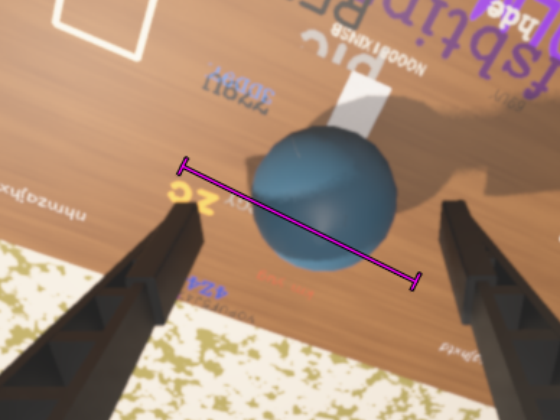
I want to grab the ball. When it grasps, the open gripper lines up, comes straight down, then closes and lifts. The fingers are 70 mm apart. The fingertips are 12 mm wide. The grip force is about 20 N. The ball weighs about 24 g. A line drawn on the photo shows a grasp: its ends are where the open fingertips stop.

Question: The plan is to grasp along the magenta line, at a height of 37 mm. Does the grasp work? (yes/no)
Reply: no
